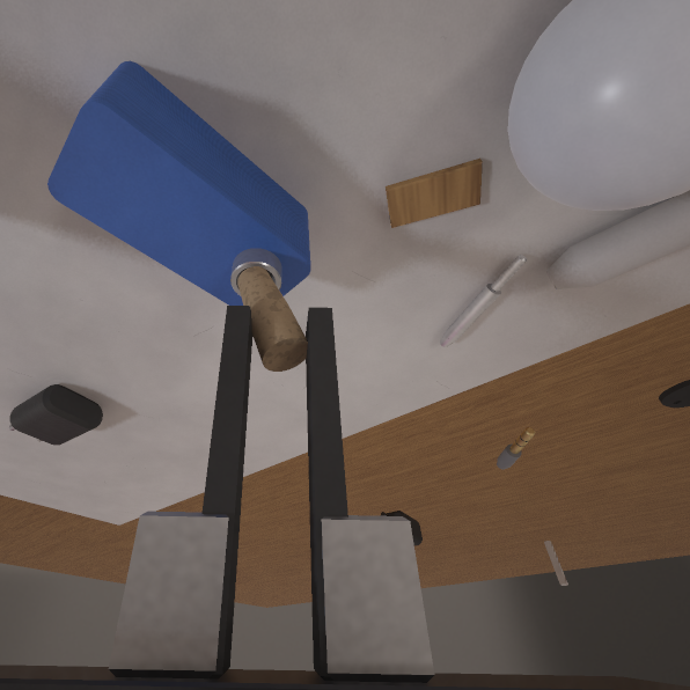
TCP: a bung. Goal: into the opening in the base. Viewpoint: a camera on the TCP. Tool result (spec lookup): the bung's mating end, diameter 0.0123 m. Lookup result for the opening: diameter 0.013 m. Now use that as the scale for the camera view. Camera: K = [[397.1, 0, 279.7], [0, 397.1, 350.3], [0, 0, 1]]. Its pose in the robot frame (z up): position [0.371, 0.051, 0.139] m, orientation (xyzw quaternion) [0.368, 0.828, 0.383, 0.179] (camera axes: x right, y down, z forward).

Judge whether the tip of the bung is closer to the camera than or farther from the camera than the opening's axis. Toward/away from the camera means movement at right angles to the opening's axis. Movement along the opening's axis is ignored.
closer
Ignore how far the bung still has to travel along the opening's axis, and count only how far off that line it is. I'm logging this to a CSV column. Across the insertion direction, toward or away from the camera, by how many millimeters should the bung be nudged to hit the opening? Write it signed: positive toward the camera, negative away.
-5.9
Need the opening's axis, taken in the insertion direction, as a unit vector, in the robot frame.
[0.00, 0.00, -1.00]
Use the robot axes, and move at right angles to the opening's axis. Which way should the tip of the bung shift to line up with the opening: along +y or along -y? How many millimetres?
4.2 mm +y
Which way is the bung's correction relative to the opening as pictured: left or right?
Right
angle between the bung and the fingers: 20°
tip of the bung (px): [253, 279]
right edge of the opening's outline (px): [275, 284]
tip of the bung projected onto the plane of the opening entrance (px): [254, 268]
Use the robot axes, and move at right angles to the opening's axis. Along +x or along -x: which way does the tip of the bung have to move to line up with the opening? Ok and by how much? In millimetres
4.3 mm +x
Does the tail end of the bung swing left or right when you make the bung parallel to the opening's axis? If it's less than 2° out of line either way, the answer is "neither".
left
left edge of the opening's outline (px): [236, 281]
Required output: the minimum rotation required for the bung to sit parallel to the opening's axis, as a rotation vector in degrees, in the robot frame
[15, 12, 0]
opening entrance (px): [256, 282]
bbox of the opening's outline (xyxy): [236, 266, 276, 297]
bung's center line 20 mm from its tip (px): [273, 325]
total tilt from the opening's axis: 19°
